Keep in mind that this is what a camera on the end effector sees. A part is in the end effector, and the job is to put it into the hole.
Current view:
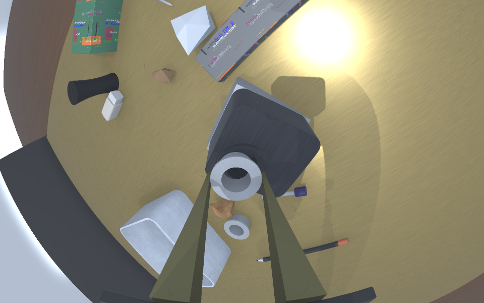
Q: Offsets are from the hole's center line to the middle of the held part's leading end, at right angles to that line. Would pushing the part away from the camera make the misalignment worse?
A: No
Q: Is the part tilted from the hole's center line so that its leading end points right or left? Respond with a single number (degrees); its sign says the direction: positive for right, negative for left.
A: -1
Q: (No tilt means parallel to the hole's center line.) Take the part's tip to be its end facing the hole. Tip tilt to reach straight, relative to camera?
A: 11° toward the camera.
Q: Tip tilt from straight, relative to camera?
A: 11° away from the camera.
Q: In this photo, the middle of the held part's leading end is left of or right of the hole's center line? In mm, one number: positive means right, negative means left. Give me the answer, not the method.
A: -4.6
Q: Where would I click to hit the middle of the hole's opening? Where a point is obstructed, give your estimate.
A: (242, 167)
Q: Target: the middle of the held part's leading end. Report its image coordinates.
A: (235, 167)
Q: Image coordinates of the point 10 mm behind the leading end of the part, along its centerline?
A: (235, 174)
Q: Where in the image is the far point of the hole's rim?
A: (242, 179)
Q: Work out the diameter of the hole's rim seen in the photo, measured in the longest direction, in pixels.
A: 34 px
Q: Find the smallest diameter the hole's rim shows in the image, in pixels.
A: 26 px
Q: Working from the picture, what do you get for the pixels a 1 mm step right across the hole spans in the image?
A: 1.3
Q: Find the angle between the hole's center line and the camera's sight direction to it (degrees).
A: 39°
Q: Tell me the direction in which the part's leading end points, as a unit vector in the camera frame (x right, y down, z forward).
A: [-0.03, -0.41, 0.91]
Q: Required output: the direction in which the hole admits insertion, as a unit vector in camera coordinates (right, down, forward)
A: [-0.03, -0.57, 0.82]
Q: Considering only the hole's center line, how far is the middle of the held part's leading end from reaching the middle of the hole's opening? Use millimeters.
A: 4.9 mm
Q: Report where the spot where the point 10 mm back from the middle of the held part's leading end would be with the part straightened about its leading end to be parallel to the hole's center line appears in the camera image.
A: (235, 177)
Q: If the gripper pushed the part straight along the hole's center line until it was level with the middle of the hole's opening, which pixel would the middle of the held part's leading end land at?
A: (235, 163)
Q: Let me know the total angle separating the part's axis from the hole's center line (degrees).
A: 11°
